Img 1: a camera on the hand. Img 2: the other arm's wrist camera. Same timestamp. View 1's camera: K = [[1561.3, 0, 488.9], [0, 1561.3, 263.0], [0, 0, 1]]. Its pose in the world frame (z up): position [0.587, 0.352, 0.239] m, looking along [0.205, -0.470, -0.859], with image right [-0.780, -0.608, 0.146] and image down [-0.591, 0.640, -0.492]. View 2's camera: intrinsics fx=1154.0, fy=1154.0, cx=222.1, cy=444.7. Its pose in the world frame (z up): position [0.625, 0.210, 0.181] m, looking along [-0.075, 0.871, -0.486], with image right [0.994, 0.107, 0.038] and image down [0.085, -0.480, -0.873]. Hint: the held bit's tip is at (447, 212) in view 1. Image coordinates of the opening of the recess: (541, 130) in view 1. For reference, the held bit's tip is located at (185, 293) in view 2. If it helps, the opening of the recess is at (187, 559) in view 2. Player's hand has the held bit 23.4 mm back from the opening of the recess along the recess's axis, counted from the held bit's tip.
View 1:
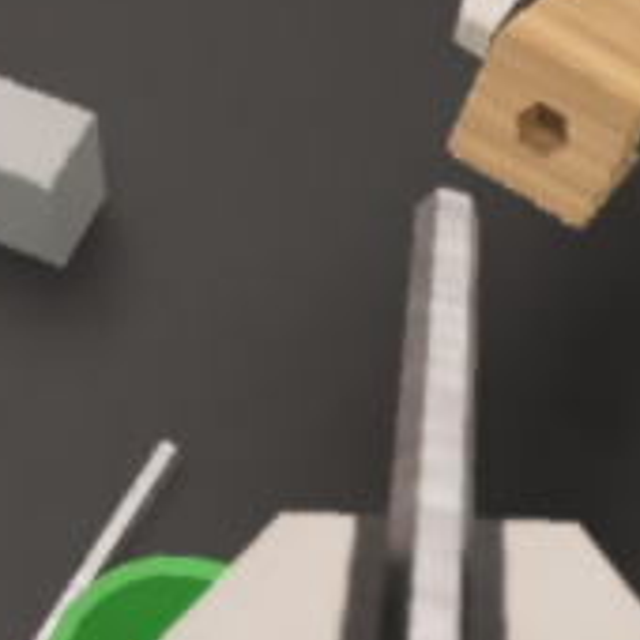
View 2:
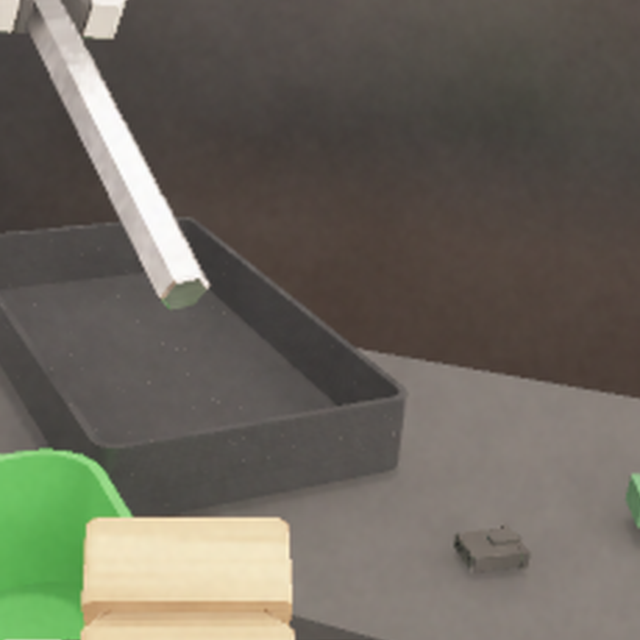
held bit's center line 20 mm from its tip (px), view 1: (438, 381)
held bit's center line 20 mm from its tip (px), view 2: (104, 131)
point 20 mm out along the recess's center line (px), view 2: (186, 344)
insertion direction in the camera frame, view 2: [0.02, 0.84, -0.54]
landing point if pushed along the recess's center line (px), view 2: (185, 544)
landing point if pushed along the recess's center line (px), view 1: (554, 108)
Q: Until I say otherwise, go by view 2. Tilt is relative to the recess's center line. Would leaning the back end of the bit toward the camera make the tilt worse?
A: Yes
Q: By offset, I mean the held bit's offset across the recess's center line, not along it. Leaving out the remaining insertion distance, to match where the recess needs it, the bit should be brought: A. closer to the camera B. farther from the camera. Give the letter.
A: B
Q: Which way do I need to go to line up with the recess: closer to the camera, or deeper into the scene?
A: Deeper into the scene.
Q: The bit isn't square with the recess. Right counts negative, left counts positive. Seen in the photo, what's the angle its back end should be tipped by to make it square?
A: -21.9°
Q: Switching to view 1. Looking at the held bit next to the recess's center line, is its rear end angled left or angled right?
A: right
